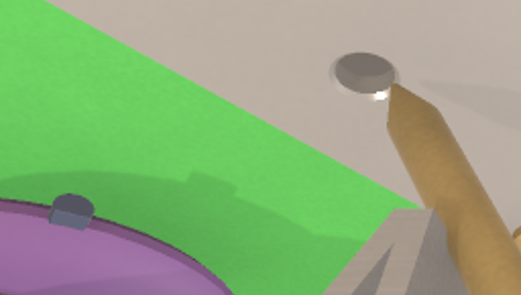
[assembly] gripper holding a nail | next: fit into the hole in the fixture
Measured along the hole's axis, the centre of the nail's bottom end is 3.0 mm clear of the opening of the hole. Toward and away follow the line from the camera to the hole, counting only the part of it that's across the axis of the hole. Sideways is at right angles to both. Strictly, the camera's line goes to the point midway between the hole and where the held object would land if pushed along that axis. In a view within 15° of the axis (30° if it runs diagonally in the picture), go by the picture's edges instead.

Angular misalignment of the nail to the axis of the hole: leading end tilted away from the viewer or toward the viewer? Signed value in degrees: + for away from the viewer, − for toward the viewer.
16

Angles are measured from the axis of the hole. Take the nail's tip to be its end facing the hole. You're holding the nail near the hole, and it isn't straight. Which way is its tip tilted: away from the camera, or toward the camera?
away

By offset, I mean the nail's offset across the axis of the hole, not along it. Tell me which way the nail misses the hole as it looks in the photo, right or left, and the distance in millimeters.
Right, 3 millimeters

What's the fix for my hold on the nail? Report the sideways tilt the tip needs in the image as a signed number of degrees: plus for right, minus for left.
14°

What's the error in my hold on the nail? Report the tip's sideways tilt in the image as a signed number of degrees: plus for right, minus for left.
-14°

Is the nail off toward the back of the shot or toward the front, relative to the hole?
Toward the front
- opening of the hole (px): (364, 76)
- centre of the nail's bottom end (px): (394, 86)
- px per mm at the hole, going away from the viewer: 6.5
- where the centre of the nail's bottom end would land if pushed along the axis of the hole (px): (395, 68)
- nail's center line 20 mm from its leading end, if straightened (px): (390, 221)
